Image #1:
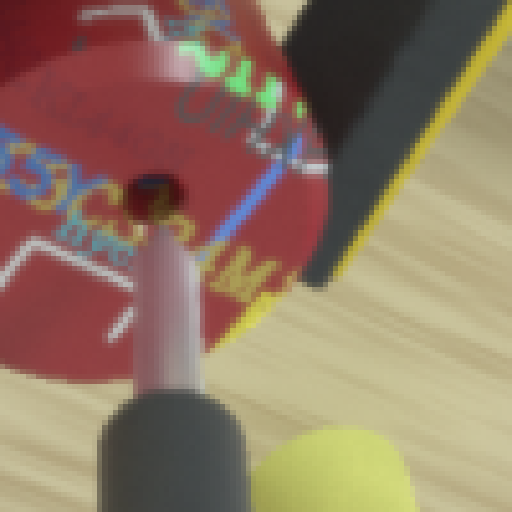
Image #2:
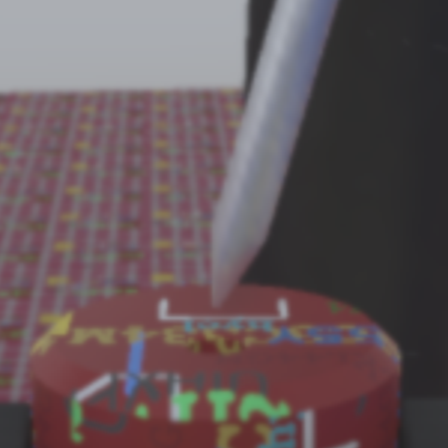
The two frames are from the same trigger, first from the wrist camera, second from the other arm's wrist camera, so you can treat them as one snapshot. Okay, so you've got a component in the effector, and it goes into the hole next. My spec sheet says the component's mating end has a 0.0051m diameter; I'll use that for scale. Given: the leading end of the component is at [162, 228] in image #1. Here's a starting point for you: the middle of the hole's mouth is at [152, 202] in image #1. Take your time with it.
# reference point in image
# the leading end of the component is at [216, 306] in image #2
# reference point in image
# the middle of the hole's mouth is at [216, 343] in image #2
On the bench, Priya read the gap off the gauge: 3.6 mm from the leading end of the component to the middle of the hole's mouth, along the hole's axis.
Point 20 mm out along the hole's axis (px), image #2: [214, 132]
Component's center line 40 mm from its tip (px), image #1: [173, 490]
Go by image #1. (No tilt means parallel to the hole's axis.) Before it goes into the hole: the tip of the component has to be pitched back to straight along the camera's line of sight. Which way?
Toward the lens
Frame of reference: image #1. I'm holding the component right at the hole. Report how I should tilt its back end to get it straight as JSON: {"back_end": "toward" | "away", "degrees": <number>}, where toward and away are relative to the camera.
{"back_end": "away", "degrees": 14.4}
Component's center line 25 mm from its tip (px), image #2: [293, 47]
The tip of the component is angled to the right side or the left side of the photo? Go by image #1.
It is angled to the right side.
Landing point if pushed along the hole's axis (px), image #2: [217, 343]
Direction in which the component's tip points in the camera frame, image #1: [0.00, -0.50, 0.86]
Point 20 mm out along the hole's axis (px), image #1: [208, 358]
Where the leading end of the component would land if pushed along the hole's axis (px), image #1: [152, 202]
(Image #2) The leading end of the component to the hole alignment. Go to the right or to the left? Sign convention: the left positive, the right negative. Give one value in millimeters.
0.0
